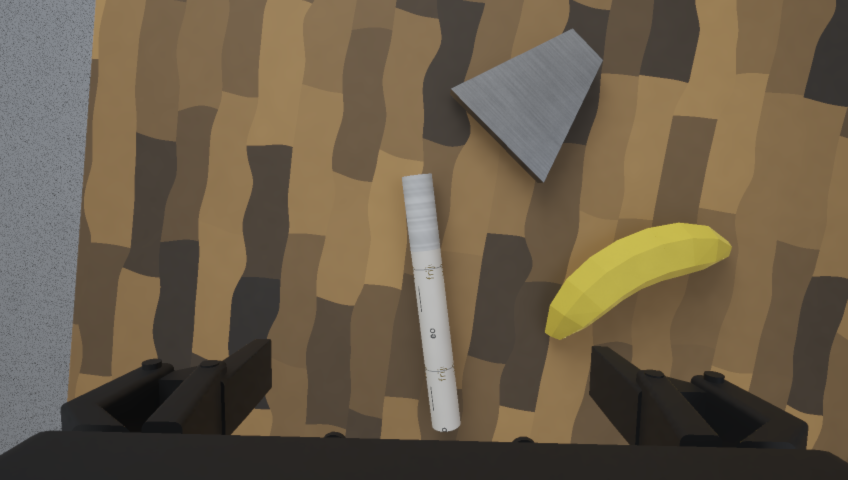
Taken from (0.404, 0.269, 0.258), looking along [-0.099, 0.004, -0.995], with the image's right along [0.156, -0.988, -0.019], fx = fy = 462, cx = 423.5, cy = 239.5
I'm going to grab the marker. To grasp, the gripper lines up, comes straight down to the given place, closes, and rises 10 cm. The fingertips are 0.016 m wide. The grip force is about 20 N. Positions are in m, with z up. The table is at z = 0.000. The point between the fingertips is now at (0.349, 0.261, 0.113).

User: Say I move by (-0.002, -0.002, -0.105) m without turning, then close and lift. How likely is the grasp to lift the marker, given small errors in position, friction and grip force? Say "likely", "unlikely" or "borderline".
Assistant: borderline

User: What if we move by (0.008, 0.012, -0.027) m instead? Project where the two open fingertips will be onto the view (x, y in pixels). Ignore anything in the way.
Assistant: (267, 312) and (538, 318)

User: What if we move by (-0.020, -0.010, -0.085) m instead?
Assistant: (343, 343) and (544, 347)
